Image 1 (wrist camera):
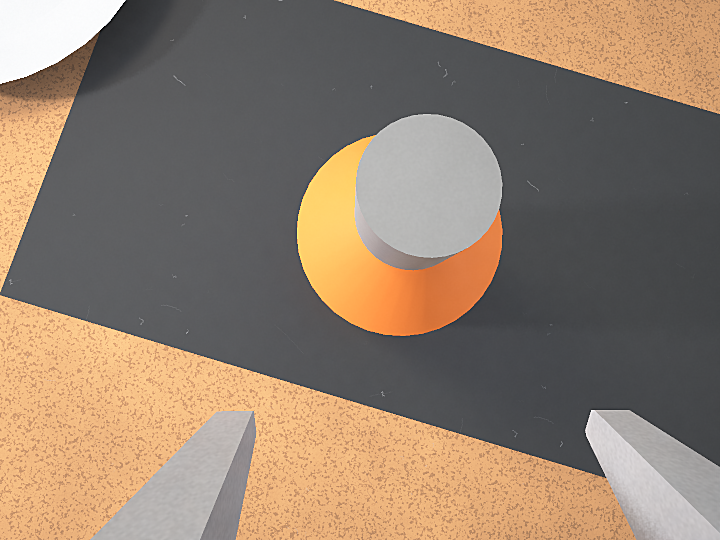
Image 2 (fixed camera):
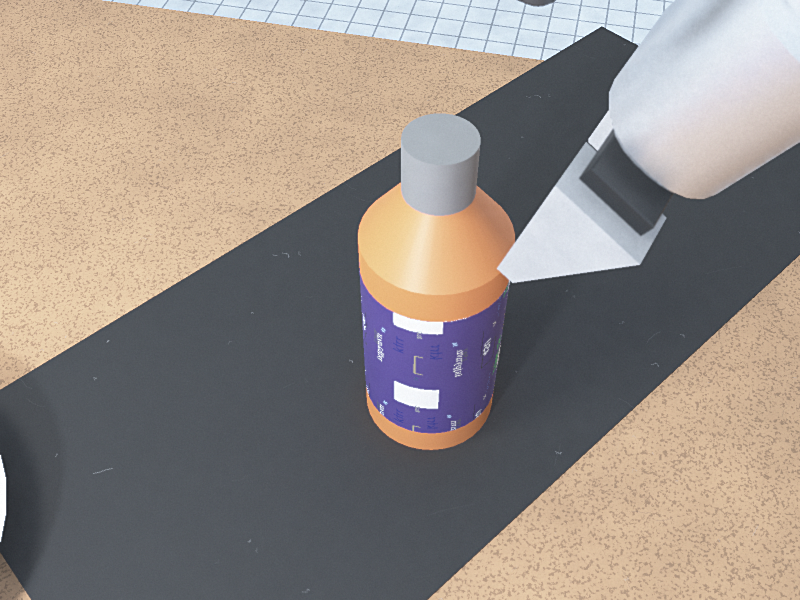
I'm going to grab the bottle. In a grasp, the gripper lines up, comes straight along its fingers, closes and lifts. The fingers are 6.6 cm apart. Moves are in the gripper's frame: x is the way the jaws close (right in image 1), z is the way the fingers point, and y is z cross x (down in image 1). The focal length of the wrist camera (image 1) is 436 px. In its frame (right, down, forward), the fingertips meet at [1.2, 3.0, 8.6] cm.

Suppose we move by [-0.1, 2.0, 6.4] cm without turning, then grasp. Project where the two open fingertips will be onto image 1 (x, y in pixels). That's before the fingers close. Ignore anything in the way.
[294, 331] and [482, 331]

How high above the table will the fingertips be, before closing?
9.0 cm

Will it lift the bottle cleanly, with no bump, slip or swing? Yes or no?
No

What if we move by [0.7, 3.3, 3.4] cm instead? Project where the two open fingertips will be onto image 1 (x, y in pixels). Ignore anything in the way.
[310, 422] and [529, 421]

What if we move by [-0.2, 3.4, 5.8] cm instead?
[290, 375] and [478, 374]
